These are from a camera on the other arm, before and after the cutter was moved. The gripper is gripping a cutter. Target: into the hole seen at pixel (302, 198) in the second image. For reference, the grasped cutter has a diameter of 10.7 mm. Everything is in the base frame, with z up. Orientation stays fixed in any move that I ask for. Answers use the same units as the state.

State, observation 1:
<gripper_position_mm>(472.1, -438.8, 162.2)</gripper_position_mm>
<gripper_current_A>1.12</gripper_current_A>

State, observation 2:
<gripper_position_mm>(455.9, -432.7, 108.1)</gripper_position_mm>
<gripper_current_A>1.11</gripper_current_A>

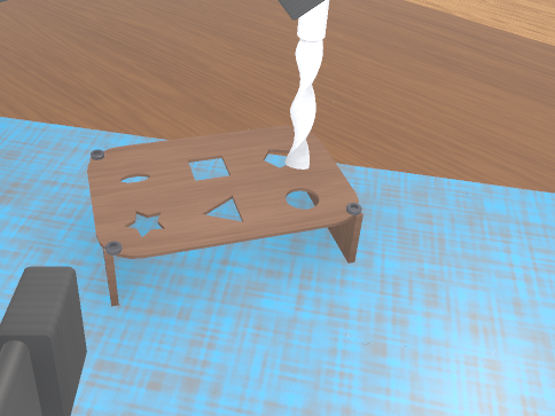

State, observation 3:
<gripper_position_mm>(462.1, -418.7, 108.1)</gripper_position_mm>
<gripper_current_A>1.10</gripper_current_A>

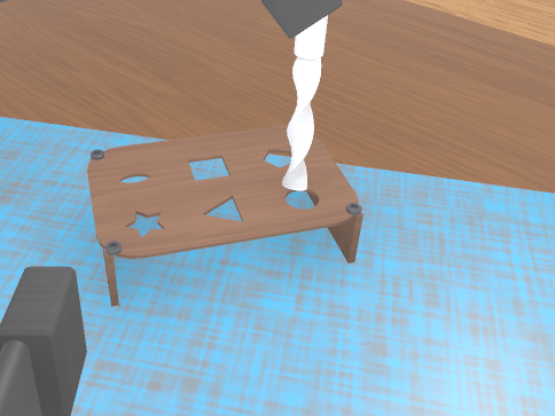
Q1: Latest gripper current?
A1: 1.10 A
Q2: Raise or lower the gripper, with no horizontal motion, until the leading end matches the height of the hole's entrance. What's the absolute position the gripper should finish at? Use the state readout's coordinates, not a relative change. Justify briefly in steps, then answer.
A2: Now at (462.1, -418.7, 108.1)
Move by (0.0, 0.0, -0.2)
x: 462.1 + 0.0 = 462.1
y: -418.7 + 0.0 = -418.7
z: 108.1 - 0.2 = 107.9
So: (462.1, -418.7, 107.9)
